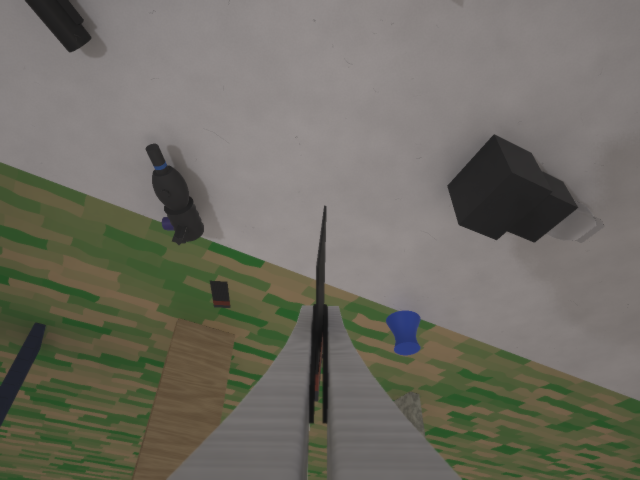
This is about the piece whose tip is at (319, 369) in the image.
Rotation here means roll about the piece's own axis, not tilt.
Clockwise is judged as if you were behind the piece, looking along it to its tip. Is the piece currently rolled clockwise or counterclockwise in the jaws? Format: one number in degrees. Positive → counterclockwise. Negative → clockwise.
-4.1

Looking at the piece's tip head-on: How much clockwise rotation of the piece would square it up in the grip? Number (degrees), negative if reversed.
4.1
